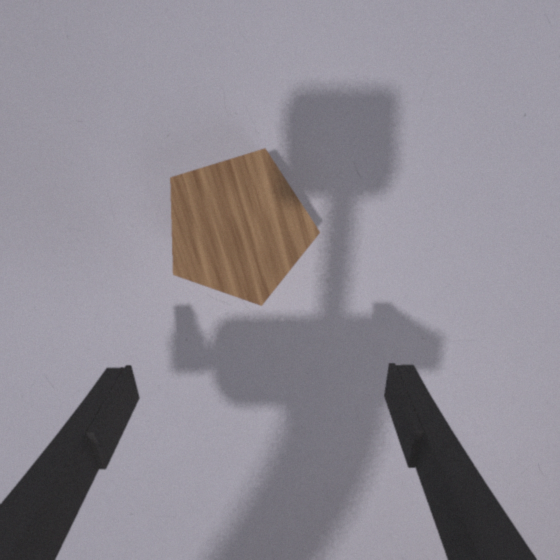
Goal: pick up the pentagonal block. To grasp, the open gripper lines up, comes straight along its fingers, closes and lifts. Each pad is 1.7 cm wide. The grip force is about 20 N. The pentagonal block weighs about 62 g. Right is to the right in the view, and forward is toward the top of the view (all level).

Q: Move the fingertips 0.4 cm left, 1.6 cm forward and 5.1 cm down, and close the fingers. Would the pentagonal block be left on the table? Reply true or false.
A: true

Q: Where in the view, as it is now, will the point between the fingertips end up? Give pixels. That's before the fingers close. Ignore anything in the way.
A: (258, 306)

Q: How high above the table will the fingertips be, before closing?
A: 1.3 cm

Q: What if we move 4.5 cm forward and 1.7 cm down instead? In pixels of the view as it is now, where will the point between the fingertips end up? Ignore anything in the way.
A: (261, 260)

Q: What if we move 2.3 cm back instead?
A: (261, 433)
